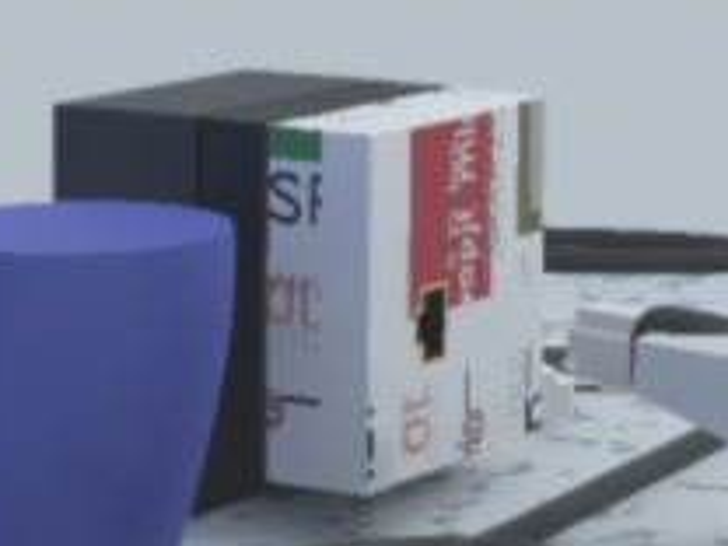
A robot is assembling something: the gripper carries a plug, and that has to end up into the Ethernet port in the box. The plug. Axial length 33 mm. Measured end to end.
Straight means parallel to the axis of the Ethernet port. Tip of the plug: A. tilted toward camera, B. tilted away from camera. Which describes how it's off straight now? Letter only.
B

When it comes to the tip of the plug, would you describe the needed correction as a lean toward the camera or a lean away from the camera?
Toward

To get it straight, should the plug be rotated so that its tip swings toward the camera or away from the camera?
Toward the camera
